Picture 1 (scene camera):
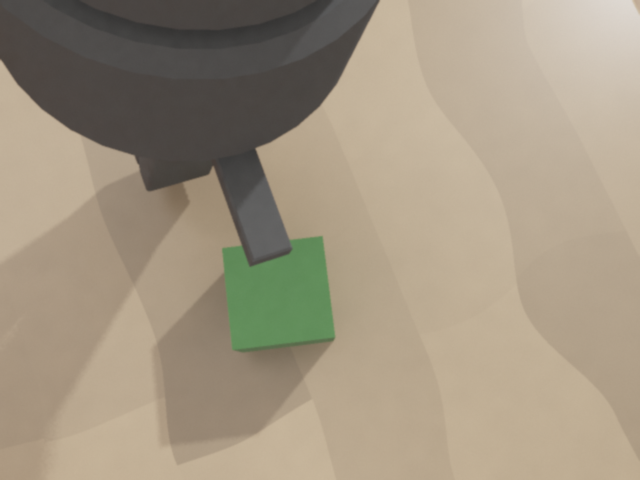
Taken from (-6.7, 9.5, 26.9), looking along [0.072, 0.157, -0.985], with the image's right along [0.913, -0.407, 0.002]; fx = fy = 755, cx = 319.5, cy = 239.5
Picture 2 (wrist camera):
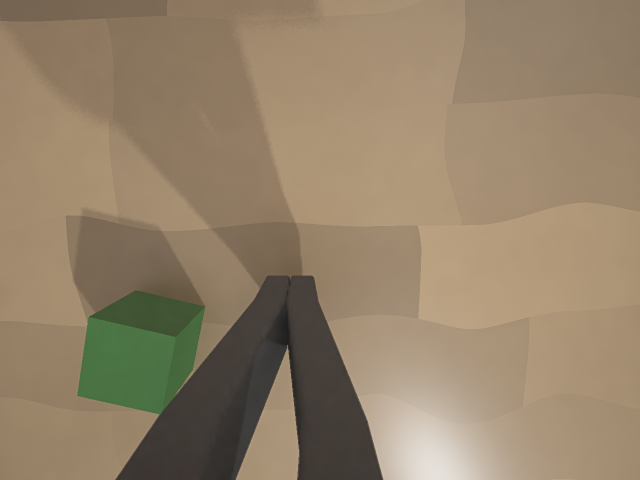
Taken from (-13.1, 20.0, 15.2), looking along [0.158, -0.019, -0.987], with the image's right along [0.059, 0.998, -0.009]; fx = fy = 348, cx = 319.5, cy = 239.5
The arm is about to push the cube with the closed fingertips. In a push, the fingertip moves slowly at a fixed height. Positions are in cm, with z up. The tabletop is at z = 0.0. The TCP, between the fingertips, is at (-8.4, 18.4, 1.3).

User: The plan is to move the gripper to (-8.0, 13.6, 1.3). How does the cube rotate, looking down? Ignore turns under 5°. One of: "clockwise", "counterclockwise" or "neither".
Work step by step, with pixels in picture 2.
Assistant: The push goes from (291, 300) to (178, 315).
In picture 2, it goes mostly left.
The center of mass is at (147, 346). Projected to the push's height, it's at (151, 343).
The push's line passes above the center of mass.
Pushing left, above the center of mass, turns it counterclockwise.
Answer: counterclockwise
